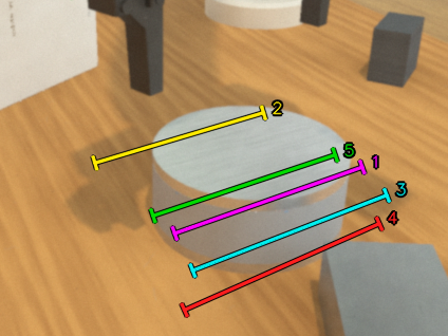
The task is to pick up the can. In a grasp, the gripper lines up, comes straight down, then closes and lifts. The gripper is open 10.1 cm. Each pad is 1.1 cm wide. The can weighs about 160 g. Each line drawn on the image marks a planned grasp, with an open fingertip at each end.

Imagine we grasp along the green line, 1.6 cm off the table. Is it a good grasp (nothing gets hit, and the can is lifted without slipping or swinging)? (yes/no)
yes
